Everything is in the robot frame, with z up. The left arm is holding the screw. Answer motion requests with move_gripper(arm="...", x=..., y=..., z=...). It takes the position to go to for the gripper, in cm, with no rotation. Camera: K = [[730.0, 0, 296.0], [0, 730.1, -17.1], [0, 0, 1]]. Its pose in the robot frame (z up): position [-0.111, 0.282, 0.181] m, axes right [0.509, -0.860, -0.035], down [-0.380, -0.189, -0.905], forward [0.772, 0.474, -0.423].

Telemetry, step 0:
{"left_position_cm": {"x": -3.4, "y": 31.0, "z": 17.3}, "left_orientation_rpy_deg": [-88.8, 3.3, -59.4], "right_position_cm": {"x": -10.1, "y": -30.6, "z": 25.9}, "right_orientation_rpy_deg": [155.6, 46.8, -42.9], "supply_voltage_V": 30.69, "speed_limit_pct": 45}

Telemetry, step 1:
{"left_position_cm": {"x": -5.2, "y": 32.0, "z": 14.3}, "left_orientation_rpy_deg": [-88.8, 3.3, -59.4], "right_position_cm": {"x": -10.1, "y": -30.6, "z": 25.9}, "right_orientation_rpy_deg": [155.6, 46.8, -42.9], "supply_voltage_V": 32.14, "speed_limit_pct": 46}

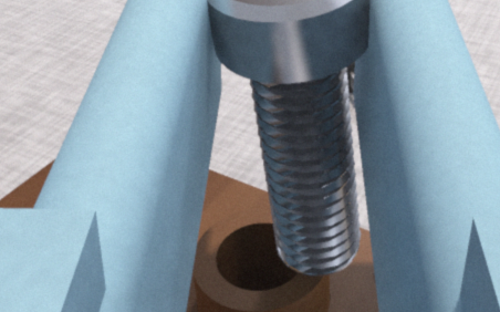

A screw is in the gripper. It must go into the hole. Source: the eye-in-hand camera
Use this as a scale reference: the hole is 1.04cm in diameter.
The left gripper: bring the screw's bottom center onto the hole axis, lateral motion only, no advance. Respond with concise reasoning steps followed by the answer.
Now at {"x": -5.2, "y": 32.0, "z": 14.3}
Move by {"x": -0.4, "y": 0.5, "z": 0.0}
x: -5.2 - 0.4 = -5.6
y: 32.0 + 0.5 = 32.5
z: 14.3 + 0.0 = 14.3
Answer: move_gripper(arm="left", x=-5.6, y=32.5, z=14.3)
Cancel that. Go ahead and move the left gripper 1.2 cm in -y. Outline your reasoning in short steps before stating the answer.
Now at {"x": -5.2, "y": 32.0, "z": 14.3}
Move by {"x": 0.0, "y": -1.2, "z": 0.0}
x: -5.2 + 0.0 = -5.2
y: 32.0 - 1.2 = 30.8
z: 14.3 + 0.0 = 14.3
Answer: move_gripper(arm="left", x=-5.2, y=30.8, z=14.3)
